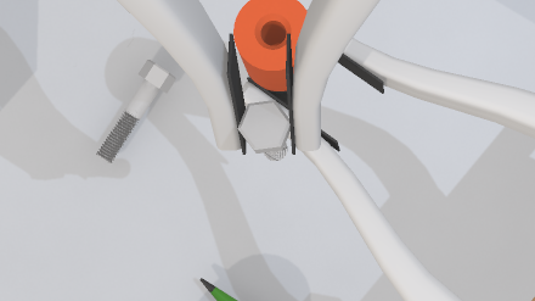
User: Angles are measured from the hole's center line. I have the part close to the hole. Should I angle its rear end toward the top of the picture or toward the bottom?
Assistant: Top
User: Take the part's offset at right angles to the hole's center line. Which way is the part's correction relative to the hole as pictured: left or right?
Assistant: Left
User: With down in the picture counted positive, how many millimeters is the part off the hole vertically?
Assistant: 29.0 mm
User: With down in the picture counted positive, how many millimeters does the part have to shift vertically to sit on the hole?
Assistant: -29.0 mm
